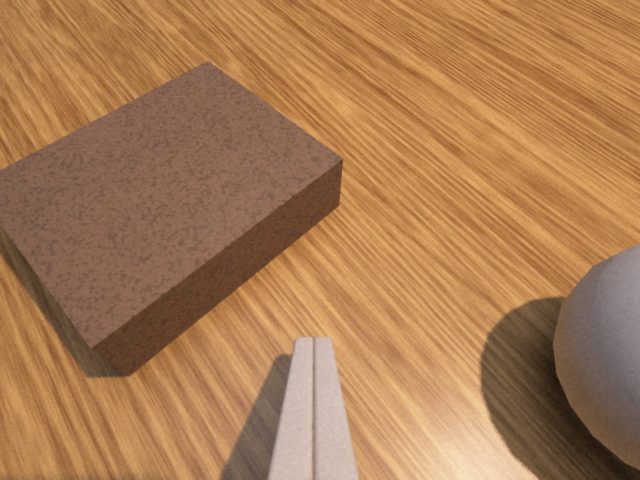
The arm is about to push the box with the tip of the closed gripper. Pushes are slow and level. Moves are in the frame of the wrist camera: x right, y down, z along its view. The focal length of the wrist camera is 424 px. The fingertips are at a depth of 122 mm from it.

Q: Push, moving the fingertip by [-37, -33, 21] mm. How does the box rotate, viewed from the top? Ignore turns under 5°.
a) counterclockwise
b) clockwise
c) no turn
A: c

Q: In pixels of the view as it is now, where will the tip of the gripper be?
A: [204, 230]
